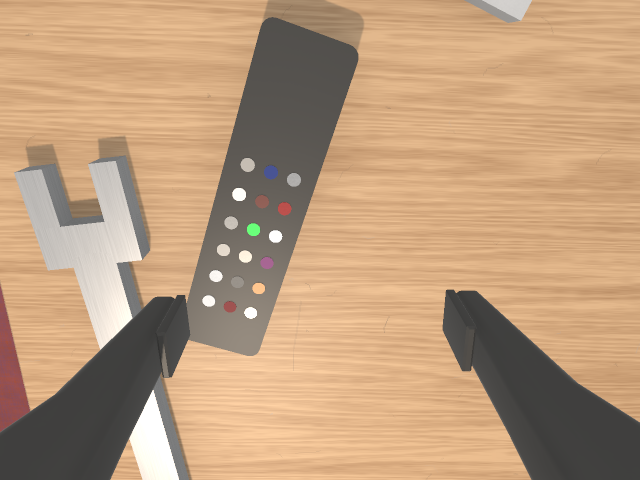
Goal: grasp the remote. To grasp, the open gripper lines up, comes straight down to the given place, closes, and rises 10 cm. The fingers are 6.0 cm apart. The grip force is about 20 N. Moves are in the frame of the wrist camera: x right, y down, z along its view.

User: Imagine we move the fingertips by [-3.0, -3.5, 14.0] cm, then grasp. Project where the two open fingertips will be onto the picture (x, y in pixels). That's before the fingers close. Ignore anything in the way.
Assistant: [203, 206] and [317, 204]

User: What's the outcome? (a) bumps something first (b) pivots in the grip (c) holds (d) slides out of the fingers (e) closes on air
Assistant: c

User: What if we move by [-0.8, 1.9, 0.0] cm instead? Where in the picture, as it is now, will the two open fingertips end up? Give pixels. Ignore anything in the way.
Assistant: [152, 397] and [407, 391]

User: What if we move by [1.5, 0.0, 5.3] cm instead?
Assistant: [273, 290] and [446, 287]
